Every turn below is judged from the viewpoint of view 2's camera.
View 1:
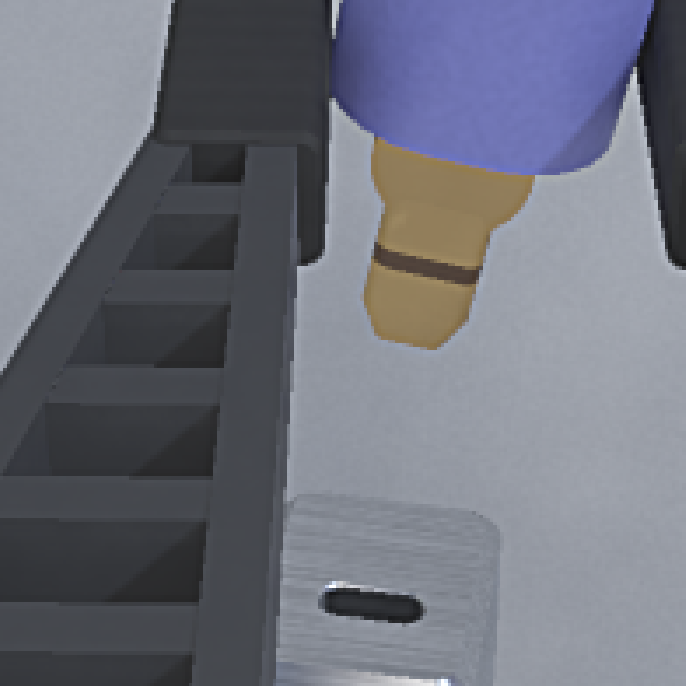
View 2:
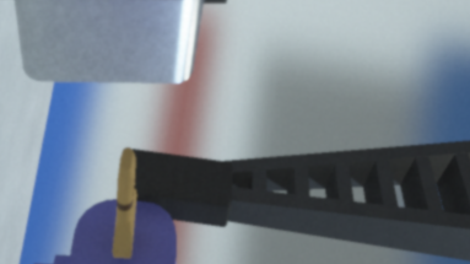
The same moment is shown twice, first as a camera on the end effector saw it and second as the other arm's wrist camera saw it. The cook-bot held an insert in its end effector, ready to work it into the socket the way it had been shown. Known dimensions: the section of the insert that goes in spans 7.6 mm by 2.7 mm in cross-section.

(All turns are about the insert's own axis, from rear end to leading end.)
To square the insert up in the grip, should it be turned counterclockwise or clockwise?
clockwise
